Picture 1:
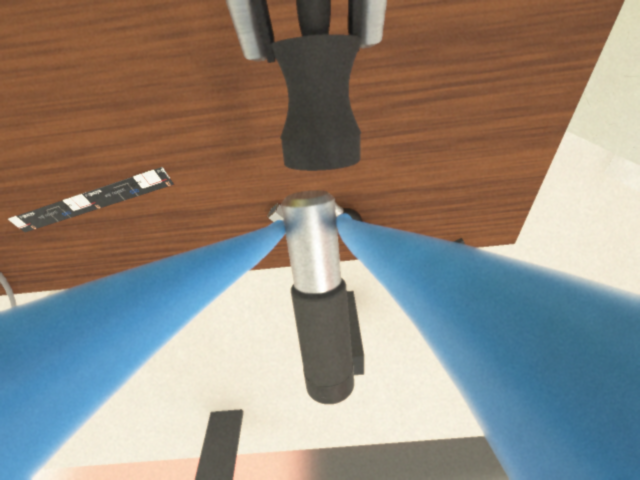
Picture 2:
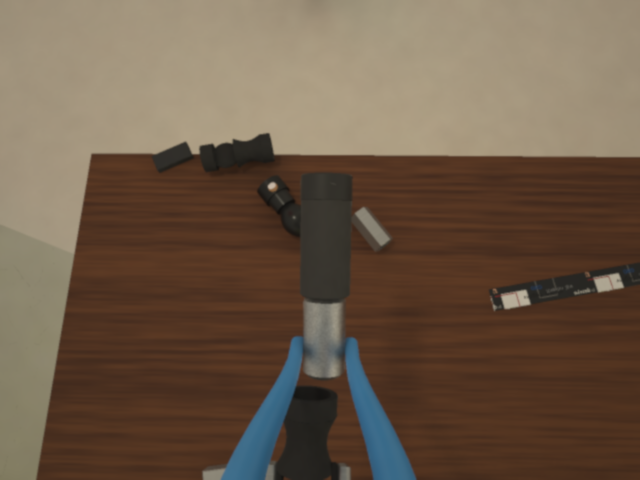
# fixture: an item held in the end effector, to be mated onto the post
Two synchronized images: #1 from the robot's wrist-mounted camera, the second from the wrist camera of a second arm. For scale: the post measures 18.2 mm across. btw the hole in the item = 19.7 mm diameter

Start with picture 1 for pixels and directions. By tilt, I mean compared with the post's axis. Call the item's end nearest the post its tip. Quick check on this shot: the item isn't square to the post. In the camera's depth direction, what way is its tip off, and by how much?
Away from the camera, 6.5°
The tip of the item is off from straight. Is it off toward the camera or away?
away
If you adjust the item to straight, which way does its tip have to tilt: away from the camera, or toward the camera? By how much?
Toward the camera, 6.5 degrees
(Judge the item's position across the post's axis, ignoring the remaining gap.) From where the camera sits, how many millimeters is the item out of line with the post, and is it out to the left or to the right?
6.2 mm, to the right
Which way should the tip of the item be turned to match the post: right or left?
Right
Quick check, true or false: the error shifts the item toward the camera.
False
